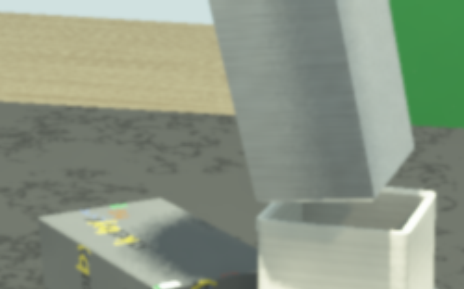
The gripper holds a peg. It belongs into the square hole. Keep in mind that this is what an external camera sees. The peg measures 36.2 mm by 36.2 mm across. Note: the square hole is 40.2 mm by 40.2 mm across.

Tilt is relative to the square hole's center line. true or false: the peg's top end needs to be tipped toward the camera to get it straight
false

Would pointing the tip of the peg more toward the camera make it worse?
No
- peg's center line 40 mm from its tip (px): (309, 41)
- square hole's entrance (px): (349, 205)
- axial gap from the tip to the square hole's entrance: 12.2 mm

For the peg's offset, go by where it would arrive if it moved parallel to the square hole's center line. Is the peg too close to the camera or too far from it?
Too close
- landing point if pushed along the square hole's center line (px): (337, 218)

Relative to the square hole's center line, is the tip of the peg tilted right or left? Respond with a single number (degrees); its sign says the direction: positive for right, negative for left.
11

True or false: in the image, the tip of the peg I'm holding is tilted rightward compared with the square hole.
True
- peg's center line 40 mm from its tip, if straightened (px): (337, 35)
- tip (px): (337, 177)

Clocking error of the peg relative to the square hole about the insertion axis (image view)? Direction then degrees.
CW 7 deg
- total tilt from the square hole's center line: 12°
